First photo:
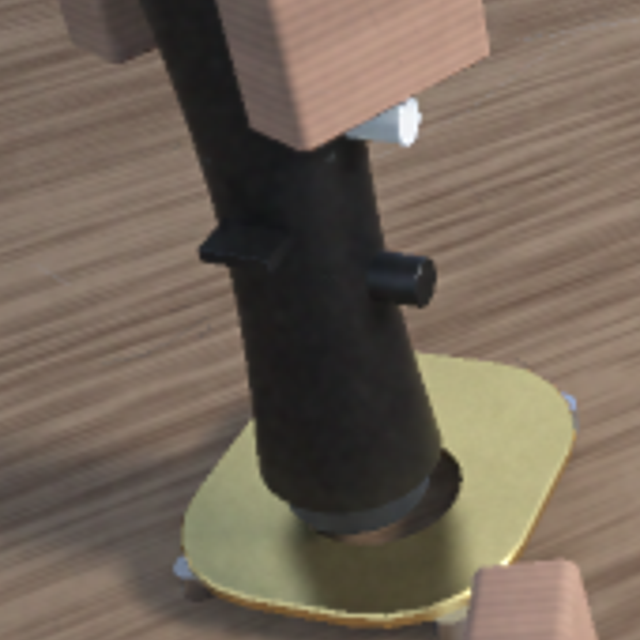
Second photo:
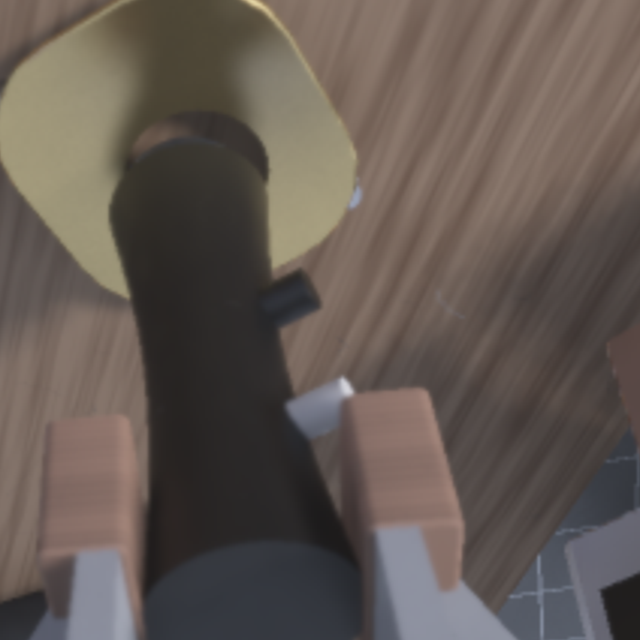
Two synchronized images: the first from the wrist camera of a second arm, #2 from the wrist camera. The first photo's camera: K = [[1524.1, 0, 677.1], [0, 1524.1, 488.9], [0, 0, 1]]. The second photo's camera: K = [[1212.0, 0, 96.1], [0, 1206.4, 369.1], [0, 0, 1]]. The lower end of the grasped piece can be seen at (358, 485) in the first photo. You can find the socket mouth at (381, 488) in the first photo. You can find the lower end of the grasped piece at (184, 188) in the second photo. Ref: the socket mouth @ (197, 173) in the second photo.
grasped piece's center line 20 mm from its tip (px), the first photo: (332, 368)
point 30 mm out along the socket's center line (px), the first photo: (333, 301)
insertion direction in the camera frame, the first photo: [0.06, 0.74, 0.67]
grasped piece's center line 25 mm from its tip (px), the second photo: (201, 288)
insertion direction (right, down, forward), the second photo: [0.02, -0.67, 0.74]
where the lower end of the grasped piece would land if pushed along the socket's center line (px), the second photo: (184, 186)
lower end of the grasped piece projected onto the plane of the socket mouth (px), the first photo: (359, 489)
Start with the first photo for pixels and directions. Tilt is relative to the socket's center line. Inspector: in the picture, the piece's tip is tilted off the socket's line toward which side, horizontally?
Left
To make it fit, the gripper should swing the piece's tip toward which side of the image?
Right
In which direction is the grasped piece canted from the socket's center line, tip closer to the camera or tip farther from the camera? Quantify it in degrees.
3° farther
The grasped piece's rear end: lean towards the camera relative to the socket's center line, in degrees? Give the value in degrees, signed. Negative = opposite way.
3
